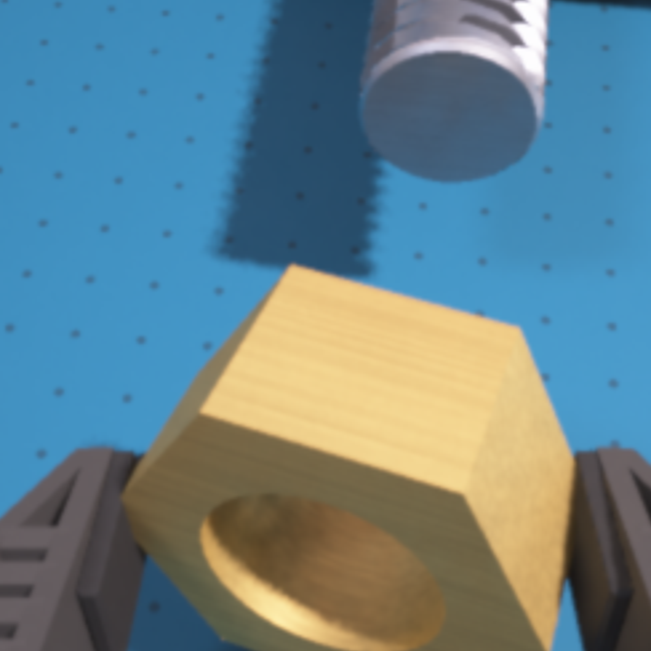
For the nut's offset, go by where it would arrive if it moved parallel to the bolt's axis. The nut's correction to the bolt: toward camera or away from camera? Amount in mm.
Toward camera, 3.2 mm.
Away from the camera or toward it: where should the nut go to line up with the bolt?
Toward it
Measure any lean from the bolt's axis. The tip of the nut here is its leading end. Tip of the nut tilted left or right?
Right
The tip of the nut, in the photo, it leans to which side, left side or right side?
right
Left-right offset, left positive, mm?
3.3 mm
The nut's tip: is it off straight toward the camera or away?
Away, by 14°.
